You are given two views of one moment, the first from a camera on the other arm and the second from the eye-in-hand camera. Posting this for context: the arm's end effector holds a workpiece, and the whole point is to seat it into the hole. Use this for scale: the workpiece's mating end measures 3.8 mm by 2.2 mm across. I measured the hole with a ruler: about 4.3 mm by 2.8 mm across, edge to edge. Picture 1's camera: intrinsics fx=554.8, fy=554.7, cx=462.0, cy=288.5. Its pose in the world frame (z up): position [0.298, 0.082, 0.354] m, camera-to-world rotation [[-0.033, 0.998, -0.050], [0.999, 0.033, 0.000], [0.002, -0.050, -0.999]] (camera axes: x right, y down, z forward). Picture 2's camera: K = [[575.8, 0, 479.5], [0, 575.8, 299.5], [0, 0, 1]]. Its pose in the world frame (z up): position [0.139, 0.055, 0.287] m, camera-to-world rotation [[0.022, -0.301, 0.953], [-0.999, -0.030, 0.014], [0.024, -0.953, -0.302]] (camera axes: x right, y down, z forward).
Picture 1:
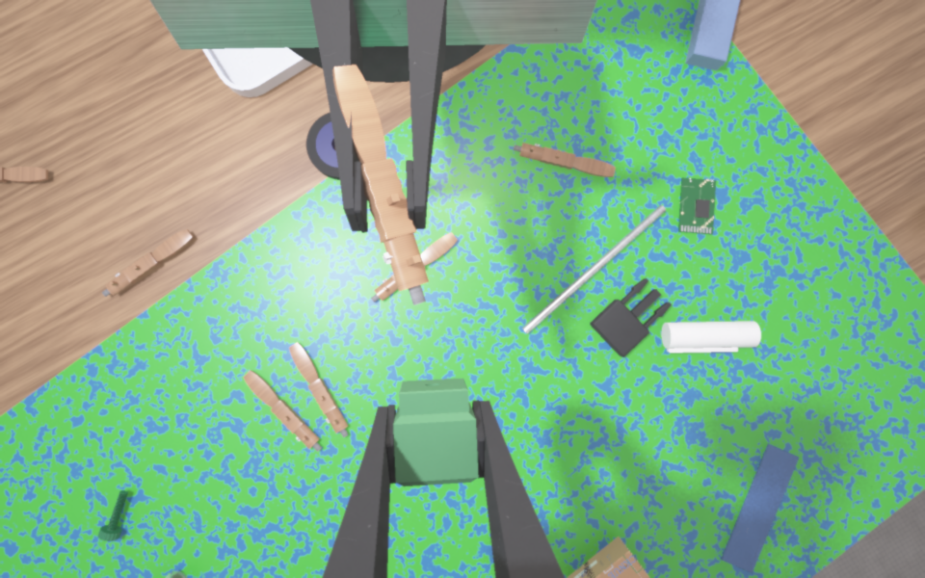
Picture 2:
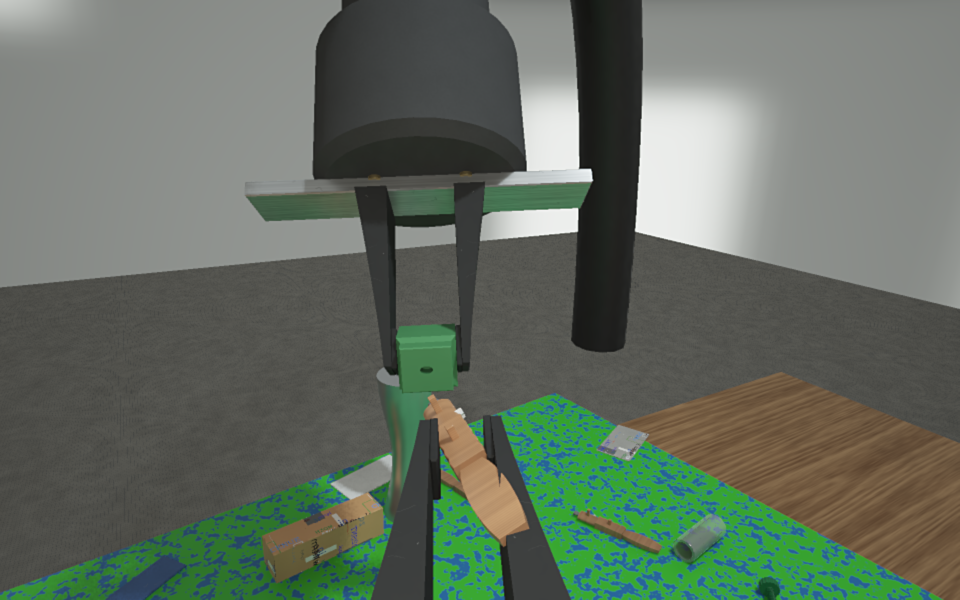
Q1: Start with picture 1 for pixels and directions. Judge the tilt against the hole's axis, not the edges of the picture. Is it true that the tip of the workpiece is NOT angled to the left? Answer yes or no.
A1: yes
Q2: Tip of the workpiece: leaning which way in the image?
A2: Right
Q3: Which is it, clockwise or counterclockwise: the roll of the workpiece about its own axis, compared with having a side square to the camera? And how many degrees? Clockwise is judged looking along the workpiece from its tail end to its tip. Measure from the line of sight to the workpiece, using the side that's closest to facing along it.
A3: Unclear from this view: somewhere between 11° counterclockwise and 44° counterclockwise. I'd look again from closer, or from another side.
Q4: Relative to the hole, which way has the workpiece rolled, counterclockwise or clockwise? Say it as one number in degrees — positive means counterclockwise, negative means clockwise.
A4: +24
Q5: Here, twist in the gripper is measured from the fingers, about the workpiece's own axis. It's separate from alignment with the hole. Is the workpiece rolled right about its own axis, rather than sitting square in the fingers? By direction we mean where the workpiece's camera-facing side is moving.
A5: yes
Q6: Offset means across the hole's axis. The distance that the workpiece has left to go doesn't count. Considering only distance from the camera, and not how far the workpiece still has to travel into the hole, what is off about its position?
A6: It is too far from the camera
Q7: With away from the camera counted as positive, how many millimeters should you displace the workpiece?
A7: -3 mm
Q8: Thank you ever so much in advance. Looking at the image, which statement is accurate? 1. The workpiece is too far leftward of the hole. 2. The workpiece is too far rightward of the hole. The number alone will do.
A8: 1
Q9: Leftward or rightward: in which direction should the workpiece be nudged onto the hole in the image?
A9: Rightward
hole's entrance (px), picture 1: [433, 384]
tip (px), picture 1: [419, 303]
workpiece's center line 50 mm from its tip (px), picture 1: [362, 125]
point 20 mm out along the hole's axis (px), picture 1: [430, 309]
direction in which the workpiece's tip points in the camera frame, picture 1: [0.30, 0.95, 0.02]
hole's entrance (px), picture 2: [426, 370]
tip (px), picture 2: [433, 402]
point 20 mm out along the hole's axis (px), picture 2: [424, 393]
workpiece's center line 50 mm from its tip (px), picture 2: [487, 490]
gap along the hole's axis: 22 mm
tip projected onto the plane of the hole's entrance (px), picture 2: [434, 376]
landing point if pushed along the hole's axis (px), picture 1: [423, 383]
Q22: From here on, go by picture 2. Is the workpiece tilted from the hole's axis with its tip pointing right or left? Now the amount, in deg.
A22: left, 15°
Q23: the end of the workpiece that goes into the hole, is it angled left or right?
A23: left
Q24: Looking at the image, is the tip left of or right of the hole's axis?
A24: right
